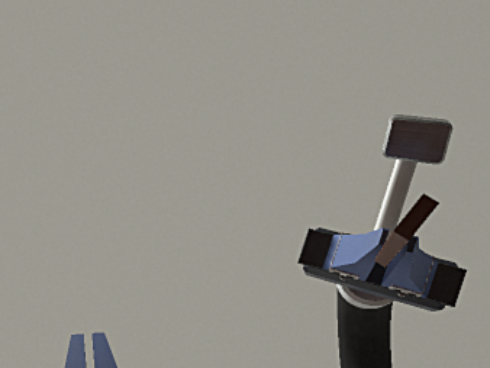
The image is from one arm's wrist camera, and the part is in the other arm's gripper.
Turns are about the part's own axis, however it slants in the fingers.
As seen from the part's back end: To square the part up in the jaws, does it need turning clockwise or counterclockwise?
clockwise
